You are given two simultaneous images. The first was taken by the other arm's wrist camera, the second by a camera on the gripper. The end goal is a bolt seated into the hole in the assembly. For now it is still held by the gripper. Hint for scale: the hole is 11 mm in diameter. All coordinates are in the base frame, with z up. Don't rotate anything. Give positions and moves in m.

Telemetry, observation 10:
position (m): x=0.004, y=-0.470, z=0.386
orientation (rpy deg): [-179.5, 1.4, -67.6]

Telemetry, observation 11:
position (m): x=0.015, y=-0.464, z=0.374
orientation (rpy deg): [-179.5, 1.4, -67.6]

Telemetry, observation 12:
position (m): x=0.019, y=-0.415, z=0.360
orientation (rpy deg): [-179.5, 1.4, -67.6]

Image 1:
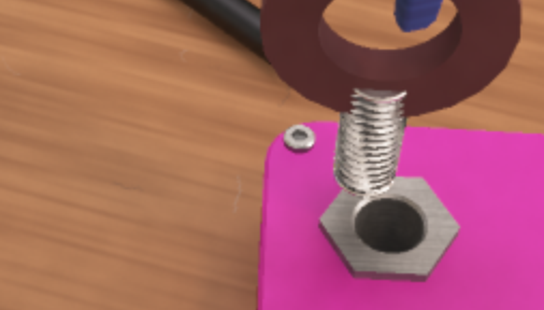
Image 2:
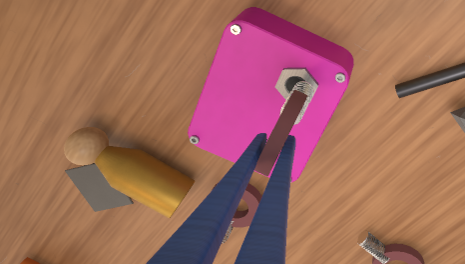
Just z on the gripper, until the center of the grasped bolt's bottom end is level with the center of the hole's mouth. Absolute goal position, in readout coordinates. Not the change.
x=0.019, y=-0.415, z=0.353
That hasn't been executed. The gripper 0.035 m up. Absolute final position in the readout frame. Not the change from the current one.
x=0.019, y=-0.415, z=0.395
